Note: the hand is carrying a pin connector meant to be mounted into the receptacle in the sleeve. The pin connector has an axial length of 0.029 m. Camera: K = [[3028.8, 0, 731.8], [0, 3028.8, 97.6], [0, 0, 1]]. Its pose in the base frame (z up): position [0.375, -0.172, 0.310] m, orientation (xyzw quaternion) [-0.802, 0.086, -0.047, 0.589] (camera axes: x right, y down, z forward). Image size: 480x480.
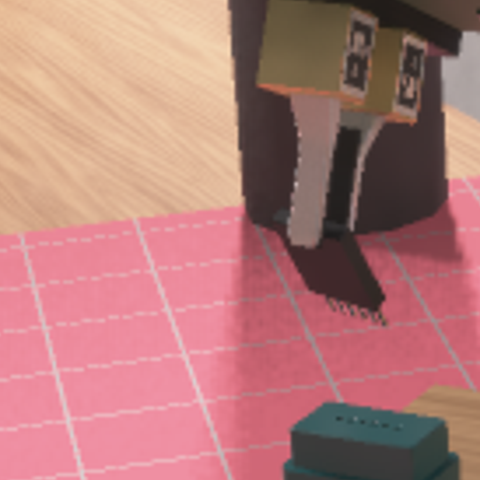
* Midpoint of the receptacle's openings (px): (368, 423)
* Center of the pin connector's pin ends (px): (359, 317)
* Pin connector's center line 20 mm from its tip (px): (326, 254)
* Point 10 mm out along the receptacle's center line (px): (365, 375)
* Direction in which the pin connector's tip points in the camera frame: [0.23, 0.65, 0.73]
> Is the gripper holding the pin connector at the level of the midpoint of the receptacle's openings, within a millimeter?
No
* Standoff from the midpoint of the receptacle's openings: 17.9 mm
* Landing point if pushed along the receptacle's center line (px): (365, 402)
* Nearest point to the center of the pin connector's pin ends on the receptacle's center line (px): (362, 336)
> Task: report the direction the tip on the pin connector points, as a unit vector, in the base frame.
[0.30, 0.45, -0.84]
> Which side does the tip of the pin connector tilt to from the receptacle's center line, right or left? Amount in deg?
Right, 16 deg
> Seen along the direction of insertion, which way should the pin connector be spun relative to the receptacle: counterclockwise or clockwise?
It should be spun counterclockwise.
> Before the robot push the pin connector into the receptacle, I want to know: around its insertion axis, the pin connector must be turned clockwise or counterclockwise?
Counterclockwise
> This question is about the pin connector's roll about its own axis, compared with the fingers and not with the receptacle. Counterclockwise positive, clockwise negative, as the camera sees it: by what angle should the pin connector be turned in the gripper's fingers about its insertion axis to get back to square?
29°
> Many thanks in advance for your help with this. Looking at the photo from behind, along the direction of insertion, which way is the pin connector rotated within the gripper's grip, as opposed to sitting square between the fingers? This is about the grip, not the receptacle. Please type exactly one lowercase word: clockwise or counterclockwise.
clockwise
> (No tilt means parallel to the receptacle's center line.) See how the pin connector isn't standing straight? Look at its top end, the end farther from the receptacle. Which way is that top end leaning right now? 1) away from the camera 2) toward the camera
2
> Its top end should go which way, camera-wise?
Away from the camera.
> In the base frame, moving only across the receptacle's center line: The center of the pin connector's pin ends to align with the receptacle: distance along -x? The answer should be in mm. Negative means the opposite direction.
0.3
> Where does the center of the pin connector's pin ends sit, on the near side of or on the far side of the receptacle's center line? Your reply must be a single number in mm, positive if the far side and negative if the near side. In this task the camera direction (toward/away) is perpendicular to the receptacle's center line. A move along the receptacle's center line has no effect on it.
10.3
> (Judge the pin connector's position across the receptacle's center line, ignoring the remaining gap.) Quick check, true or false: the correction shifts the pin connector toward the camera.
True
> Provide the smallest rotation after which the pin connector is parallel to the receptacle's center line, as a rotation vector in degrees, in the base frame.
[-27, 18, 0]
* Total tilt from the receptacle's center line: 33 deg
